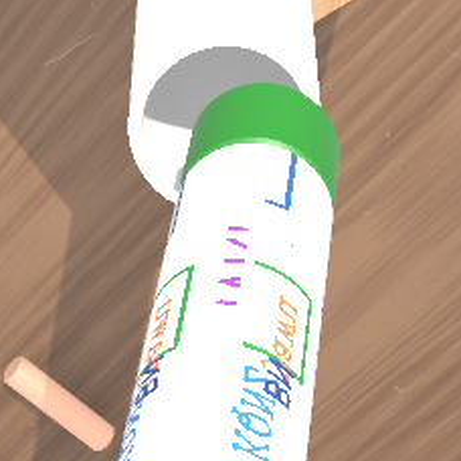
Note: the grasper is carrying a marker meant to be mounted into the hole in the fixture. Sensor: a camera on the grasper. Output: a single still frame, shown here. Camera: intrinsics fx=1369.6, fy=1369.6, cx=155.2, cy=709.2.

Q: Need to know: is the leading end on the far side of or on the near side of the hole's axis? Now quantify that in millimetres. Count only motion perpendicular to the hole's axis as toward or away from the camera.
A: Far side, 0.5 mm
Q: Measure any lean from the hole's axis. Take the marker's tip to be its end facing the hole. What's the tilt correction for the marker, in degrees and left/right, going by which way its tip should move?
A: 7° left
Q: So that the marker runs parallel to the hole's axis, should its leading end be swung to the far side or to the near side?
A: Far side
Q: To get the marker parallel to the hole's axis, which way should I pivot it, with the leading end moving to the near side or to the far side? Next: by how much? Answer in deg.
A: Far side, 2°
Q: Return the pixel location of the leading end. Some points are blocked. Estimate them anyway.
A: [264, 149]
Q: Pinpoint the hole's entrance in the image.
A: [224, 129]
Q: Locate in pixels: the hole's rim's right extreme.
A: [308, 124]
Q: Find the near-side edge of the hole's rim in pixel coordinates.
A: [221, 45]
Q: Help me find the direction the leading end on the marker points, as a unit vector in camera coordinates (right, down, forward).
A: [0.14, -0.80, 0.58]
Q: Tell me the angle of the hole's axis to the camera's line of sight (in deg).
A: 29°
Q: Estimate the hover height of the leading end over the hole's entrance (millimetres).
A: 3.7 mm
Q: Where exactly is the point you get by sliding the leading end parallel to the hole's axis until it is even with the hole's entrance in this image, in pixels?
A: [263, 131]
